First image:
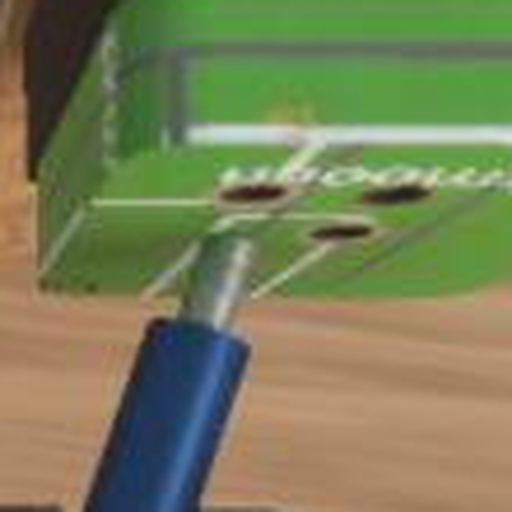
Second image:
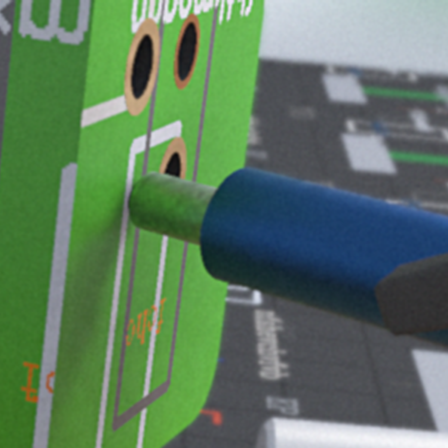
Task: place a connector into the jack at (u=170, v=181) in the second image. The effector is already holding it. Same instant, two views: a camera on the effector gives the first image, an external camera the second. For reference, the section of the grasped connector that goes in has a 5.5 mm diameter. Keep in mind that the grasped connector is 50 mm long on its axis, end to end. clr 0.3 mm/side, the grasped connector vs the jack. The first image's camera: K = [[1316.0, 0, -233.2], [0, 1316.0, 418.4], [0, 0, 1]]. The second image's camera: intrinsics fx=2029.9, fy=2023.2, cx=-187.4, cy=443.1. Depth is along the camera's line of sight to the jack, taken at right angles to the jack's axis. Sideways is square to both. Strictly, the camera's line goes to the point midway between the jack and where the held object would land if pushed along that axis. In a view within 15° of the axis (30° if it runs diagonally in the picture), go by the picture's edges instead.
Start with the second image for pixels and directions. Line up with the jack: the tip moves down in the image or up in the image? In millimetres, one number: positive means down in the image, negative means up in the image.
-2.1
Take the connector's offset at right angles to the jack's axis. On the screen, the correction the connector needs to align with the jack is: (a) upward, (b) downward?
(a) upward
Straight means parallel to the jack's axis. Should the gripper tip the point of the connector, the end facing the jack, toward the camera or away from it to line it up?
Toward the camera
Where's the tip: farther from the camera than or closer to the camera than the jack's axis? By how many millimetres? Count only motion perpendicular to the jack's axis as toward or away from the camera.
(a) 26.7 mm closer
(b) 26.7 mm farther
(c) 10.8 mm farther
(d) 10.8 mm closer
d
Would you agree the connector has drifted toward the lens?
Yes
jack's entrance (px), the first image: (341, 232)
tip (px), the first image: (232, 238)
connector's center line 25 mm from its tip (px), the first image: (154, 466)
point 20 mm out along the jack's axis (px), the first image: (347, 426)
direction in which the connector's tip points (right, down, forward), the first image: [0.35, -0.93, 0.10]
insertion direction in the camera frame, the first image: [0.02, -0.99, 0.13]
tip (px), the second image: (140, 198)
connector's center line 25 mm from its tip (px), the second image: (369, 260)
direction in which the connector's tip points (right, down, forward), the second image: [-0.67, -0.30, 0.68]
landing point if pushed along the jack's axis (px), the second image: (132, 197)
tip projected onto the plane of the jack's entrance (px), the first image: (232, 230)
